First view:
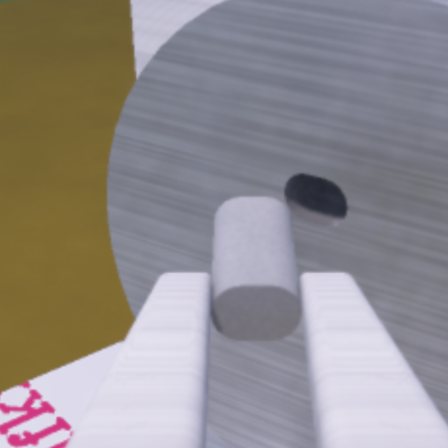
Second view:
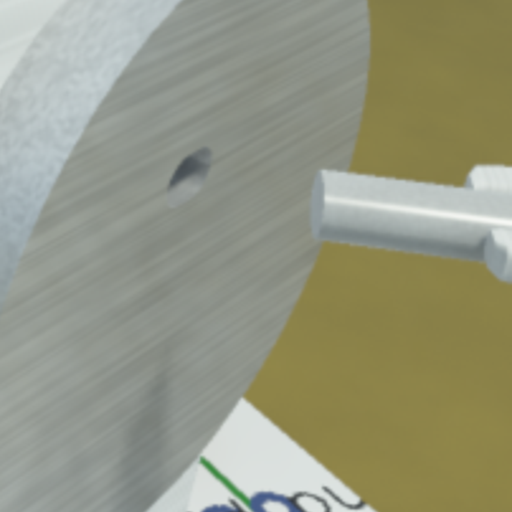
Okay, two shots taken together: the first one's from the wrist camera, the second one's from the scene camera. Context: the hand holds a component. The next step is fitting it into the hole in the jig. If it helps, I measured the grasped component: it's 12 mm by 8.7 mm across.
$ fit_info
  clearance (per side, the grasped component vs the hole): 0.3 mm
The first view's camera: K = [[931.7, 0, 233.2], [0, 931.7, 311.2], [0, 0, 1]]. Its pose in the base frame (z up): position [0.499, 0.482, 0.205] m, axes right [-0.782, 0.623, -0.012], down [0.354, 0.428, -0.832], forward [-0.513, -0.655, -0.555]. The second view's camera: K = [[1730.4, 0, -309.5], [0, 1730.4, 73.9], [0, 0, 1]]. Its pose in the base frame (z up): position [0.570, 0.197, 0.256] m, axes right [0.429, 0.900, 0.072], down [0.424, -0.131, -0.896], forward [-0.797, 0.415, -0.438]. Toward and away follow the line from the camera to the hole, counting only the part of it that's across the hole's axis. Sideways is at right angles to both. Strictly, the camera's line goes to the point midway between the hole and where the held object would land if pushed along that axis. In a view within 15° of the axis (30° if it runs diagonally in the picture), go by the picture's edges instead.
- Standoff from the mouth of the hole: 20.4 mm
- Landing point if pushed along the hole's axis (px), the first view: (314,174)
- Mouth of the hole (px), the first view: (315,200)
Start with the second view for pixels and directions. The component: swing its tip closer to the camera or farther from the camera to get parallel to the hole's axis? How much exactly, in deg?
Farther, 28 deg
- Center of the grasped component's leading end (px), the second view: (317,204)
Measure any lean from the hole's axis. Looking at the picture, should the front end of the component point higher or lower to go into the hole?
higher
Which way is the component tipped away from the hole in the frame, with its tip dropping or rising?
dropping
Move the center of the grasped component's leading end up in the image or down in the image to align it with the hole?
Down
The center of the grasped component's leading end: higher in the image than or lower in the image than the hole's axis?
Higher
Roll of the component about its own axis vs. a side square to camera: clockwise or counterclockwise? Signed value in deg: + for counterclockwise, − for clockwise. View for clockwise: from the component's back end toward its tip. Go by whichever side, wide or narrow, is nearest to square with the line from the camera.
27
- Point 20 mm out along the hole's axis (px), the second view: (308,231)
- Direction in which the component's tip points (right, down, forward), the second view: [-0.97, -0.12, 0.19]
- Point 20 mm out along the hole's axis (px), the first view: (255,248)
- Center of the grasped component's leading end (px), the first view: (252,222)
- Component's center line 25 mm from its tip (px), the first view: (255,303)
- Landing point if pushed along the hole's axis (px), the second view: (194,149)
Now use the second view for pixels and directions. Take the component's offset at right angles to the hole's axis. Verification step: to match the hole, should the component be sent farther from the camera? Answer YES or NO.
YES
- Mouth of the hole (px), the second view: (189,177)
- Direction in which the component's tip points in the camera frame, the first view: [0.00, -0.52, 0.85]
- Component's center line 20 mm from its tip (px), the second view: (462,223)
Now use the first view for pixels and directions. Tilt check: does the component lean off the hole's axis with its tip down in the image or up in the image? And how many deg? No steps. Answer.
Up, 21 deg
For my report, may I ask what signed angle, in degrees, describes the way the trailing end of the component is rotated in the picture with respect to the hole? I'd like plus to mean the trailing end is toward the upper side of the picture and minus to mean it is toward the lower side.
-21°
